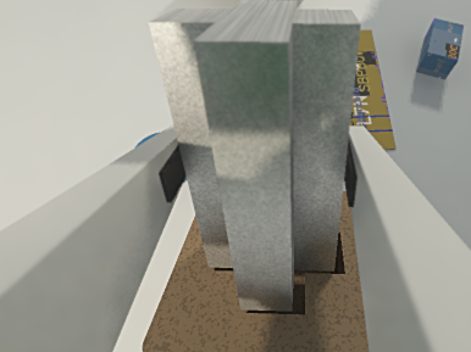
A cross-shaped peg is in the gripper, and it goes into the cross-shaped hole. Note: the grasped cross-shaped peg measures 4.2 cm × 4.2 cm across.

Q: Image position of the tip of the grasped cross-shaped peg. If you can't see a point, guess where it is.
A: (273, 249)
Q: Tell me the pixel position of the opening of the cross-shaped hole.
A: (281, 250)
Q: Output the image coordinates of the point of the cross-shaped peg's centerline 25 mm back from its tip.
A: (270, 197)
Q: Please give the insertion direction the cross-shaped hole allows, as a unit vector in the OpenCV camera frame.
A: [0.00, 0.85, 0.52]
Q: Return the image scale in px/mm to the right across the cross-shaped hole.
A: 2.8
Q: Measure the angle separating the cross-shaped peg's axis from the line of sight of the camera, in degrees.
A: 37
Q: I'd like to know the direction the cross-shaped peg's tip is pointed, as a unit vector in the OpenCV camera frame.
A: [0.00, 0.85, 0.52]
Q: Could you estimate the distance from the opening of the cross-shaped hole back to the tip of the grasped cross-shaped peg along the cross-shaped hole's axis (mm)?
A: 1
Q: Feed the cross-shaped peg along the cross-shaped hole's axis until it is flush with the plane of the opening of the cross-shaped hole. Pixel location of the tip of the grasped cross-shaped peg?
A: (273, 252)
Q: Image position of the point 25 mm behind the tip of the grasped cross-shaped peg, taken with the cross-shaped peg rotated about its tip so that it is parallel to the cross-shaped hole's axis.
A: (270, 197)
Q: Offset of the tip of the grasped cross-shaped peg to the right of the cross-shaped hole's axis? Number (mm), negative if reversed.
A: -3
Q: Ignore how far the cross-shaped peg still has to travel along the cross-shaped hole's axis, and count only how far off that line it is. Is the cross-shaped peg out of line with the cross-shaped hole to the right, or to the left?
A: left
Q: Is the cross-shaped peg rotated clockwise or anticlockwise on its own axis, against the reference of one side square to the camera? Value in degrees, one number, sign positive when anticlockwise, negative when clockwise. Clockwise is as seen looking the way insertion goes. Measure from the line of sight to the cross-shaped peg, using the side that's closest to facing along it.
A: -9
